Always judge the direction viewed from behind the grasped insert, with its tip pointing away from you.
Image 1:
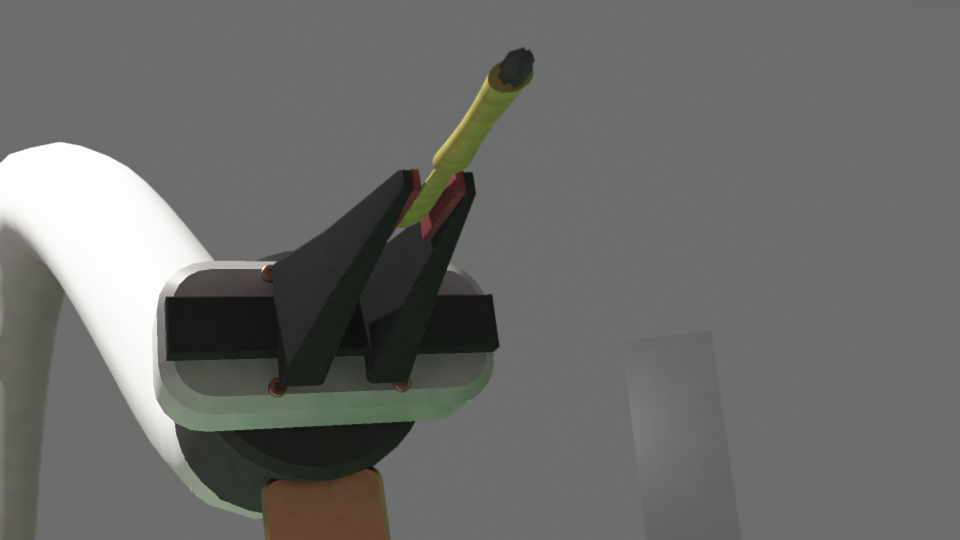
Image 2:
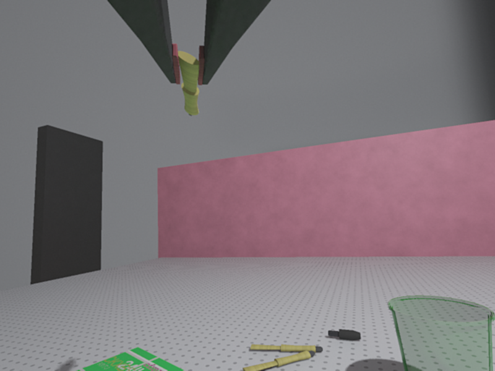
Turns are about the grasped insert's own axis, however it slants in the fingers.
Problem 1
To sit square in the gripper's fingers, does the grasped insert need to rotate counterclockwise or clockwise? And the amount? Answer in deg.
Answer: Counterclockwise, 27.5°

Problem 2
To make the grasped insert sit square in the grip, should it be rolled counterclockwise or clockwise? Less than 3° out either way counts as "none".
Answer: Counterclockwise
